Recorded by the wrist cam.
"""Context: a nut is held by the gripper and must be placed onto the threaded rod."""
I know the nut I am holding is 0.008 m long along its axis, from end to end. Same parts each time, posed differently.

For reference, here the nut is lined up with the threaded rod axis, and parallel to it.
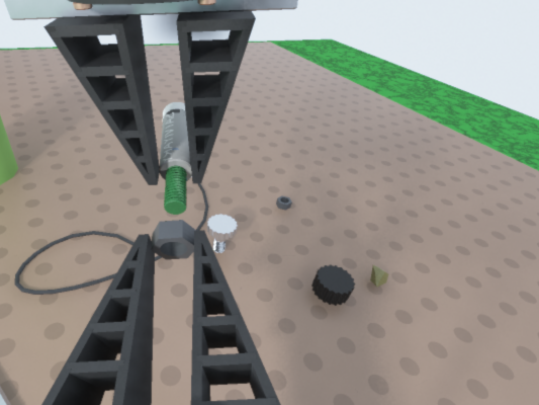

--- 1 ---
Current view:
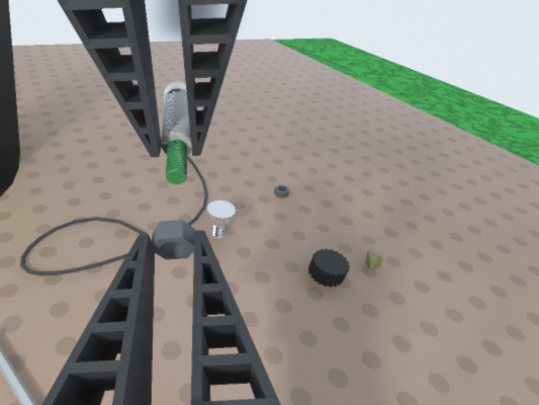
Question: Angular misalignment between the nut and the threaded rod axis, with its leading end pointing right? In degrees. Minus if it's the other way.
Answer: 0
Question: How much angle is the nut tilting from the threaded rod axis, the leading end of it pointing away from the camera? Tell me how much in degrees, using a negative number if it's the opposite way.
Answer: 0
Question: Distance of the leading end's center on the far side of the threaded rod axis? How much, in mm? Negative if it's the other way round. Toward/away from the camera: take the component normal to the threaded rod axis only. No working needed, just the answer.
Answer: 0.0

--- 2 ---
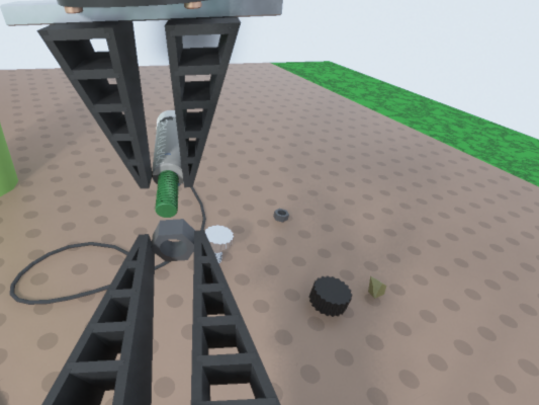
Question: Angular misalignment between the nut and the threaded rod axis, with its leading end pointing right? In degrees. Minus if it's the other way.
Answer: 1
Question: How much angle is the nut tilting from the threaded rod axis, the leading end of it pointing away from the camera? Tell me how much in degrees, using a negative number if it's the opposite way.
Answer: 6
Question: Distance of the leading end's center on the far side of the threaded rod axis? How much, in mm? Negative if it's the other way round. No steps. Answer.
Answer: -0.8

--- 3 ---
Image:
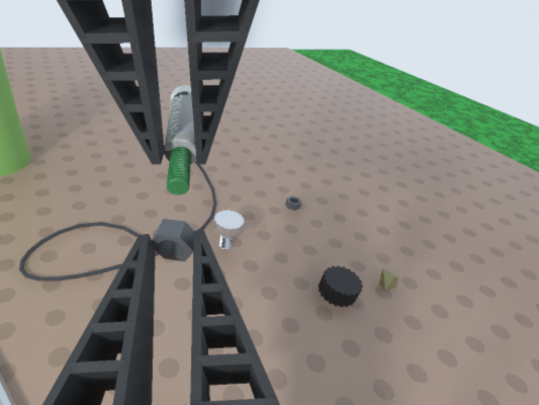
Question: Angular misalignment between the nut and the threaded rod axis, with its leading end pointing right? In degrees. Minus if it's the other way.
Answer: 12
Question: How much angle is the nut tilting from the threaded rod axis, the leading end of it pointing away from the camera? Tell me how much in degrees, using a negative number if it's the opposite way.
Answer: 2
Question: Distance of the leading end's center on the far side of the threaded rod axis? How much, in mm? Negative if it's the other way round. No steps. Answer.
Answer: 7.6

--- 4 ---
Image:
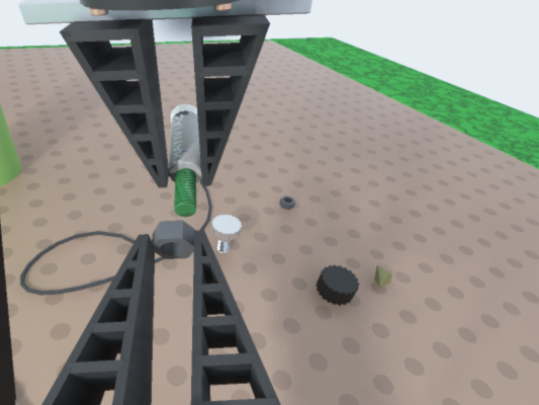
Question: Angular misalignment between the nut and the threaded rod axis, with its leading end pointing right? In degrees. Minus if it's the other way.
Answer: 1
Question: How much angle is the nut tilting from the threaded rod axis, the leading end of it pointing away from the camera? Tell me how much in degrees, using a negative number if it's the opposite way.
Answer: -1
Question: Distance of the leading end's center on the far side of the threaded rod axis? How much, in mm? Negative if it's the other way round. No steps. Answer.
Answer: -0.9

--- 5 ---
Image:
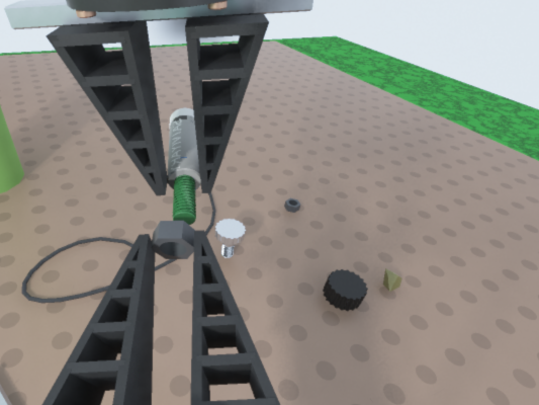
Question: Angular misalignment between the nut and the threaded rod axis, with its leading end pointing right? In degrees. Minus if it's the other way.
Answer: 4
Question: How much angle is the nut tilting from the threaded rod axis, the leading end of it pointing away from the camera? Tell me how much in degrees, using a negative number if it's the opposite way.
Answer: -1
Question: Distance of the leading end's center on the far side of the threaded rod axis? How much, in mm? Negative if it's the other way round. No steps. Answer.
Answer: 1.9

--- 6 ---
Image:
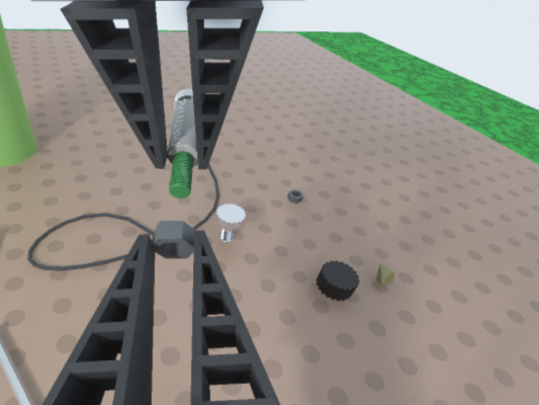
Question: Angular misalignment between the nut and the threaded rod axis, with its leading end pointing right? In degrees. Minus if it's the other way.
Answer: 0
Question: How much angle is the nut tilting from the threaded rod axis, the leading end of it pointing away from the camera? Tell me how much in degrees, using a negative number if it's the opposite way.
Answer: 0
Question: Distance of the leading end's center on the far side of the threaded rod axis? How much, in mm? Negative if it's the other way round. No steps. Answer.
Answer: -0.3

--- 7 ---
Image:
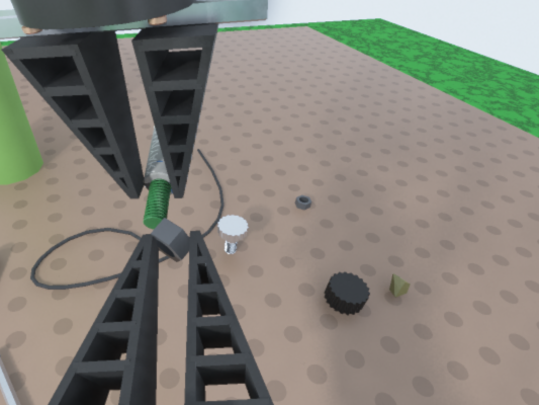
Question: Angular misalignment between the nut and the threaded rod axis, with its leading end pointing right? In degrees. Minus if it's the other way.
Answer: 32
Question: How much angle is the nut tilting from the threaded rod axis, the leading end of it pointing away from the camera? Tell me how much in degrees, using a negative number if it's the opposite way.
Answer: -14
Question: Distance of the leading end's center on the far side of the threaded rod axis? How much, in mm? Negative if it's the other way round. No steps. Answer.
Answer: -3.8
